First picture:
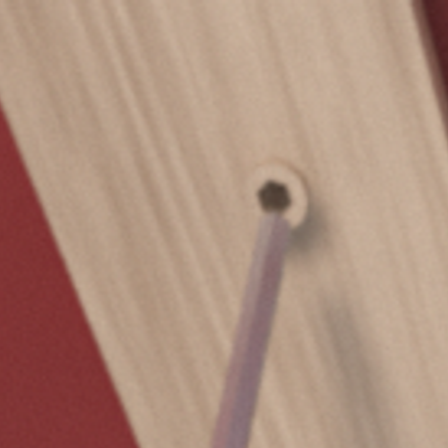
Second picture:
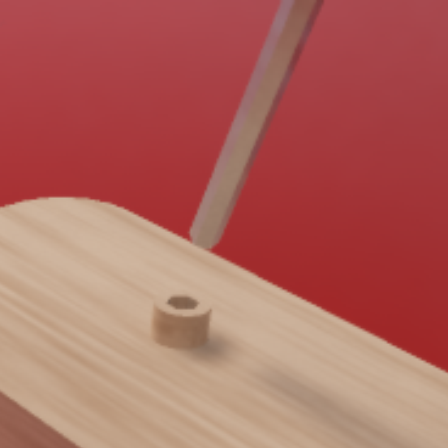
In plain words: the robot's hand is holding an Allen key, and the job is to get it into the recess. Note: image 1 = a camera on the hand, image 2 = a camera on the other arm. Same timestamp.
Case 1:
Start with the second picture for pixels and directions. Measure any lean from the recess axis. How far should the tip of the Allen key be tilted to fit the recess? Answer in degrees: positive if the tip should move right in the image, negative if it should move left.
+10.0°

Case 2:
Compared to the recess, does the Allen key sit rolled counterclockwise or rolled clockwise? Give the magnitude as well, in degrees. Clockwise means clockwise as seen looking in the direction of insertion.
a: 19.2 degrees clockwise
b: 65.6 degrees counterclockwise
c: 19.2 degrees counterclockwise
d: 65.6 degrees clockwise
a

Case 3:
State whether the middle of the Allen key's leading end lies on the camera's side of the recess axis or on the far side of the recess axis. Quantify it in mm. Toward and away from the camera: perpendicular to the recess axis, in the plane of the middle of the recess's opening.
0.6 mm to the camera's side

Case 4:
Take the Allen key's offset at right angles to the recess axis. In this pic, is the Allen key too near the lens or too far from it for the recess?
Too near

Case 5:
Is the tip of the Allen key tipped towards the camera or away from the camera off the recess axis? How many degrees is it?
28.5 degrees away
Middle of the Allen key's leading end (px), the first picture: (276, 225)
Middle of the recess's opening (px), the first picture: (275, 198)
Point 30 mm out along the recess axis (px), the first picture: (238, 253)
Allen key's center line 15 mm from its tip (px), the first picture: (253, 332)
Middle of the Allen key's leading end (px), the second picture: (203, 238)
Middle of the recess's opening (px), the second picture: (182, 302)
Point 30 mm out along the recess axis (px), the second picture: (217, 16)
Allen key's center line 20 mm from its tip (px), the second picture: (259, 104)
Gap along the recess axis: 7.9 mm
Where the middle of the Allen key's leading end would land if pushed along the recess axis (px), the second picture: (194, 306)
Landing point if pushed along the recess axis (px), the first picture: (284, 212)
